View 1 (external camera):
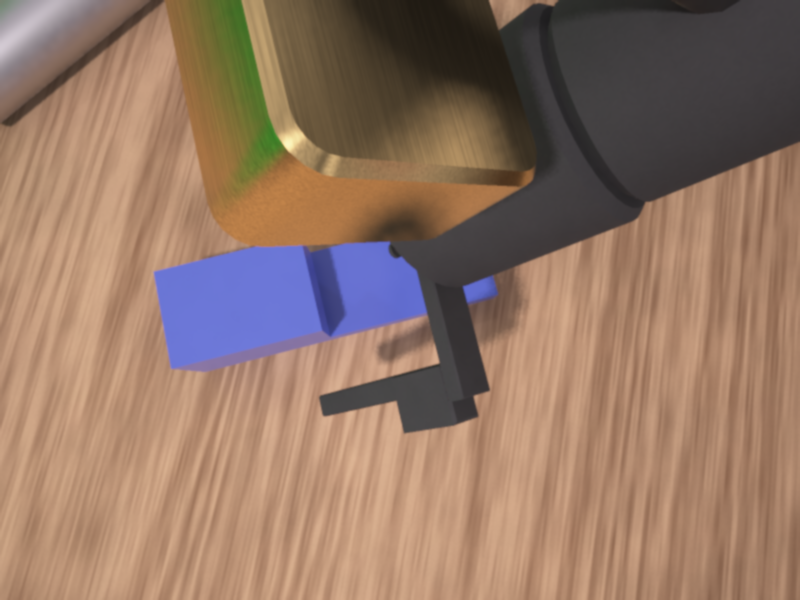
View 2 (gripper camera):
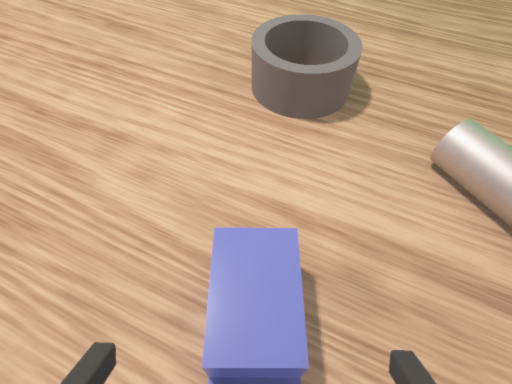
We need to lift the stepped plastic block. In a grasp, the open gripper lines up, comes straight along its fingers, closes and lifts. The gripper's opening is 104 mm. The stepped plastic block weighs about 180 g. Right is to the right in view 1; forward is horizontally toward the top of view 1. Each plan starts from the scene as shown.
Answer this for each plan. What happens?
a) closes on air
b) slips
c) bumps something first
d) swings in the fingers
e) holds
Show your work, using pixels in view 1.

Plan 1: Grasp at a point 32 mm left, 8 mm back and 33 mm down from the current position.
Open fingertips: [228, 204] and [267, 409]
Their height above the table: 34 mm
Way in: clear.
The fingers overlap it by 17 mm from their tips.
Width at the pads: 47 mm
Once gripped, the pads press on it head-on.
Weight: about 180 g
Center of mass: [293, 298]
The pads can hold that.
Answer: e

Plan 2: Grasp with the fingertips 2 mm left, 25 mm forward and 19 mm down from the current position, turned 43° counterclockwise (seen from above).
Open fingertips: [219, 172] and [398, 291]
Their height above the table: 49 mm
Way in: clear.
Between the pads: nothing. They close 7 mm short of it.
Answer: a

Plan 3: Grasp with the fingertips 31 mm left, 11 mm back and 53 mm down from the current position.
Open fingertips: [243, 222] and [280, 414]
Their height above the table: 15 mm
Way in: clear.
The fingers overlap it by 43 mm from their tips.
Width at the pads: 46 mm
Once gripped, the pads press on it head-on.
Weight: about 180 g
Center of mass: [293, 298]
The pads can hold that.
Answer: e

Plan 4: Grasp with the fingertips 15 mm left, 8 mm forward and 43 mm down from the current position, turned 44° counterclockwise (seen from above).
Open fingertips: [206, 224] and [373, 332]
Their height above the table: 24 mm
Way in: clear.
The fingers overlap it by 25 mm from their tips.
They meet a corner or a slope.
That's too steep for friction to hold.
Answer: b

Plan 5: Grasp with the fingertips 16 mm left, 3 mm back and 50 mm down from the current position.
Open fingertips: [269, 207] and [308, 398]
Their height above the table: 18 mm
Way in: clear.
The fingers overlap it by 29 mm from their tips.
Width at the pads: 47 mm
Once gripped, the pads press on it head-on.
Weight: about 180 g
Center of mass: [293, 298]
The pads can hold that.
Answer: e
